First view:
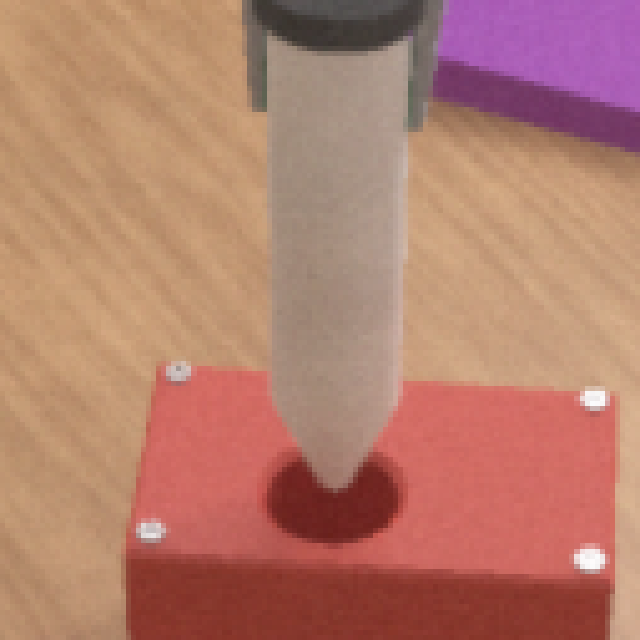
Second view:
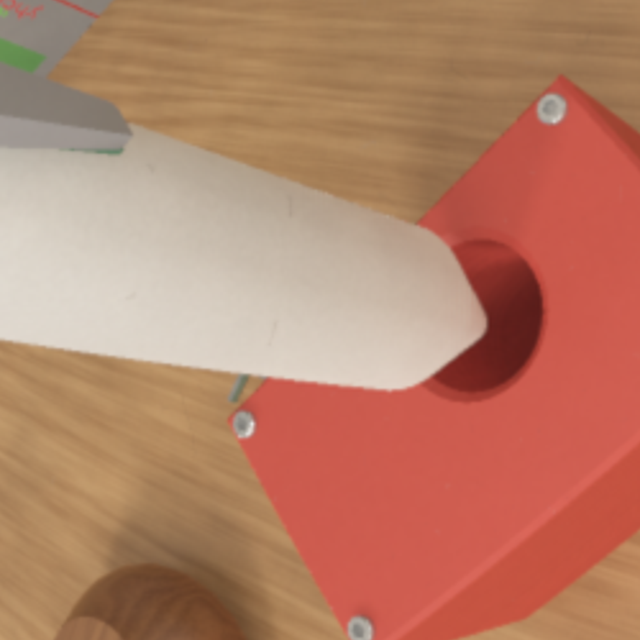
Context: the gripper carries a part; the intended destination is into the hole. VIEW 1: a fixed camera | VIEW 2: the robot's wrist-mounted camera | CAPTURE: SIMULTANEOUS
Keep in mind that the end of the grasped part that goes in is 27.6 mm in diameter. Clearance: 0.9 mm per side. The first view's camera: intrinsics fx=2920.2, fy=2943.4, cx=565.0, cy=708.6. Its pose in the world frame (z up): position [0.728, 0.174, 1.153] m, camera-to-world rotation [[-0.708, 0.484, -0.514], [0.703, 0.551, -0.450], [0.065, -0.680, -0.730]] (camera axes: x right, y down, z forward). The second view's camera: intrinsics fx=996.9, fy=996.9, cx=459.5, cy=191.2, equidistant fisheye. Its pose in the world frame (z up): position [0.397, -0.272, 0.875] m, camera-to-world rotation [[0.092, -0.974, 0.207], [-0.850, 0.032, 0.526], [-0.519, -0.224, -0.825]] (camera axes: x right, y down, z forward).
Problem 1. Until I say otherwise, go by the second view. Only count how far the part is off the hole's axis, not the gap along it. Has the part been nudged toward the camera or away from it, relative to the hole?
Toward it
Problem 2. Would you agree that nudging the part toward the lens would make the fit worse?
Yes
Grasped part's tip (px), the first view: [334, 478]
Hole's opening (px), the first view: [332, 491]
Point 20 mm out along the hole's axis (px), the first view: [333, 422]
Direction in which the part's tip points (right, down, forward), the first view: [-0.06, 0.68, 0.73]
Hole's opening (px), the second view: [468, 314]
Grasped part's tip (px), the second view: [470, 323]
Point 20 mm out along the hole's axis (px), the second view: [408, 299]
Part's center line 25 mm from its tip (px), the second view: [392, 306]
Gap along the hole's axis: 0.2 cm
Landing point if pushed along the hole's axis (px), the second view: [474, 324]
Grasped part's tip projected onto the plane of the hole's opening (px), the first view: [334, 484]
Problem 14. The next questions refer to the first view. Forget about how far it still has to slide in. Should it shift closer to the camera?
Yes
